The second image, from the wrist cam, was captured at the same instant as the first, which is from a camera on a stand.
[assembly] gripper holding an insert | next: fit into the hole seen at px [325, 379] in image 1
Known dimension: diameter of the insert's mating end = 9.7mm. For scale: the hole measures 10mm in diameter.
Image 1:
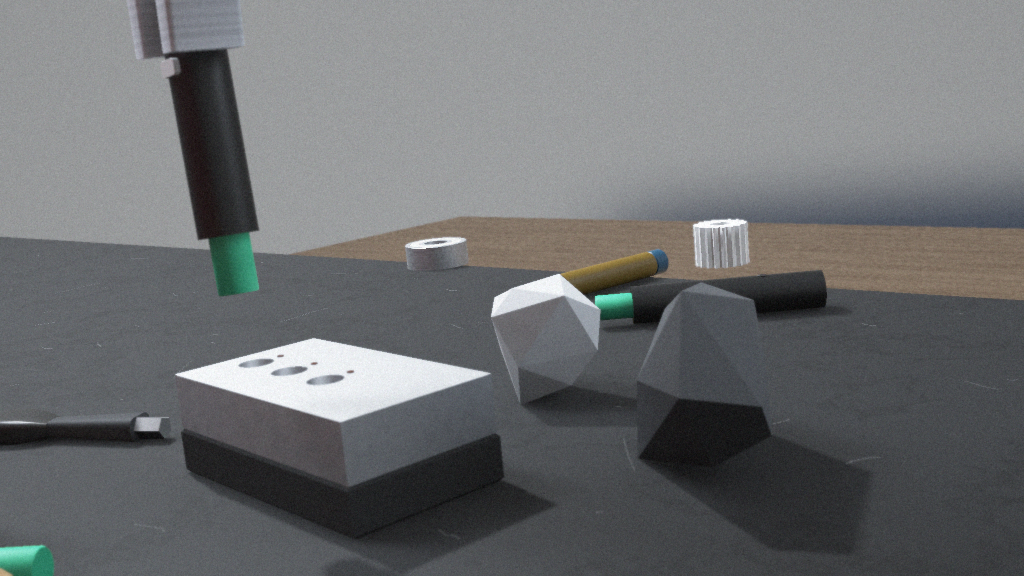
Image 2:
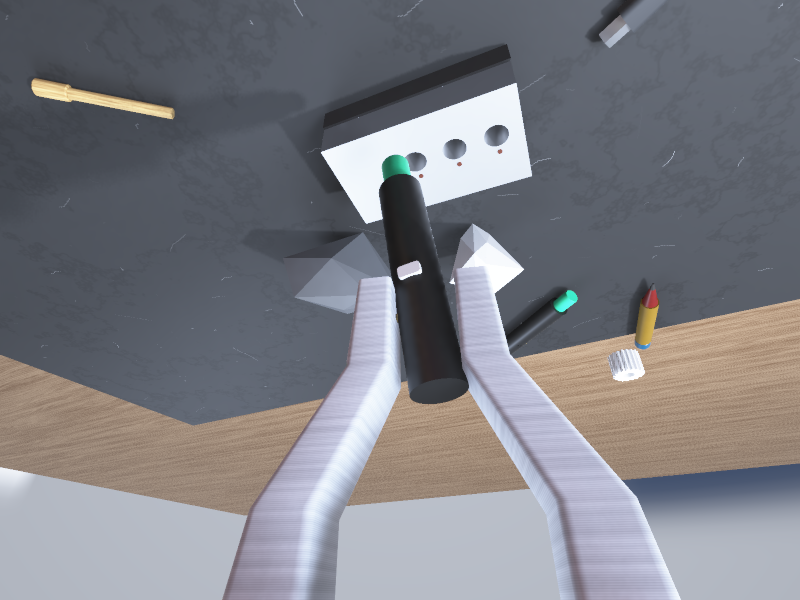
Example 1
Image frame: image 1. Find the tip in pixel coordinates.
[239, 293]

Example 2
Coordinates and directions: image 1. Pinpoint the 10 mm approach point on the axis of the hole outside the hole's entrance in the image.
[320, 341]

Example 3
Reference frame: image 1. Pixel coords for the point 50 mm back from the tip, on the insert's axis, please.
[201, 84]

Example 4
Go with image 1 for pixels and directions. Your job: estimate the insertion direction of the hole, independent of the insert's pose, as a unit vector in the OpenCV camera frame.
[0.09, 0.98, 0.18]

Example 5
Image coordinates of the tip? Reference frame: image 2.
[394, 165]

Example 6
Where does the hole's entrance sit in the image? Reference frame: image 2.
[415, 162]

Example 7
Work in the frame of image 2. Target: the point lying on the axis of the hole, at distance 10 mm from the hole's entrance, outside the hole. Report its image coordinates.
[415, 177]

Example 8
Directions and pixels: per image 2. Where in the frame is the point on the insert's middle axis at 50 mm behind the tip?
[416, 273]

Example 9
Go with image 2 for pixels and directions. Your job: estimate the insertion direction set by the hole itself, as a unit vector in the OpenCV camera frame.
[0.00, -0.83, 0.56]

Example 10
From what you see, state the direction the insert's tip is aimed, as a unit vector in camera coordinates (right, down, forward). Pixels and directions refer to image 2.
[-0.13, -0.81, 0.58]

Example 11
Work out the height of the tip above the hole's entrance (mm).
27.0 mm

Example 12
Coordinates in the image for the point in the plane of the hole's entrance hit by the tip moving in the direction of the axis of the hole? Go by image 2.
[395, 120]

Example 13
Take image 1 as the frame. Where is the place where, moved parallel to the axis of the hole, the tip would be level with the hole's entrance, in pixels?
[254, 401]

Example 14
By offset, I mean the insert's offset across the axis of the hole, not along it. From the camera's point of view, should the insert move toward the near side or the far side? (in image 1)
Toward the far side.

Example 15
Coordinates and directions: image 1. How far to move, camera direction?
11.2 mm away from the camera.

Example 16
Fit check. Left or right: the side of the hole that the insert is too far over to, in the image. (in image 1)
Left

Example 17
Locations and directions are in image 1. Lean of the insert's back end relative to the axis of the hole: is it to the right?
No

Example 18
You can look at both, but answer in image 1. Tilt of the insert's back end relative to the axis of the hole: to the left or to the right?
Left

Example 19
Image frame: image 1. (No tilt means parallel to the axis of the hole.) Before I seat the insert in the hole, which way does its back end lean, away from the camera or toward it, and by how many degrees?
Away from the camera, by 6.9 degrees.

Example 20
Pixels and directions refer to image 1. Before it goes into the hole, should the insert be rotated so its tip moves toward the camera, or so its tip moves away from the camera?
It should be rotated so its tip moves away from the camera.
